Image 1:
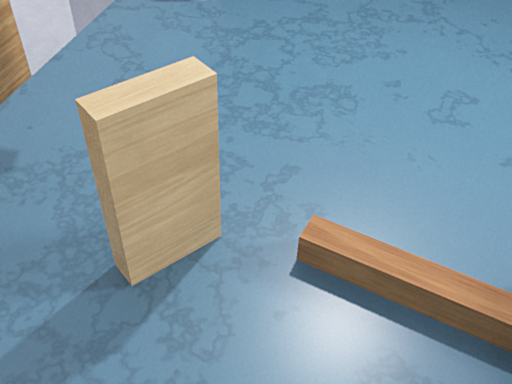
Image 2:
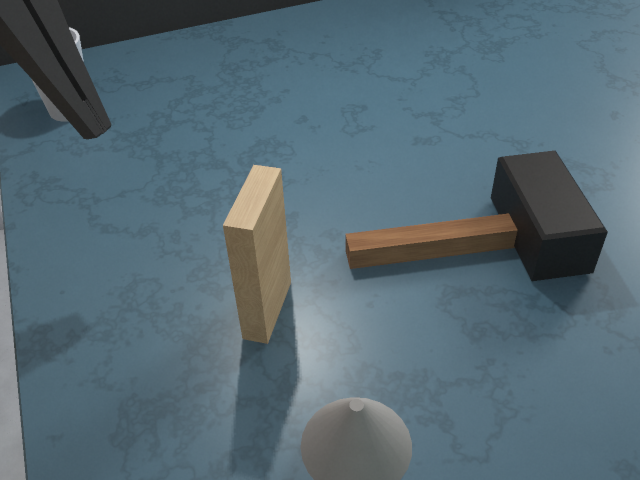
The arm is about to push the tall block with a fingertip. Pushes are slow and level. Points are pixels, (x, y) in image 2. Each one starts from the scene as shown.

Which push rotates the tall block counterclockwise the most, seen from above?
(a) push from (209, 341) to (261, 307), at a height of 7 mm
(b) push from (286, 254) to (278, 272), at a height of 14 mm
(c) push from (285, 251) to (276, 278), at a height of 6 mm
(a)

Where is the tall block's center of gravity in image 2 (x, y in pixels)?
(261, 257)
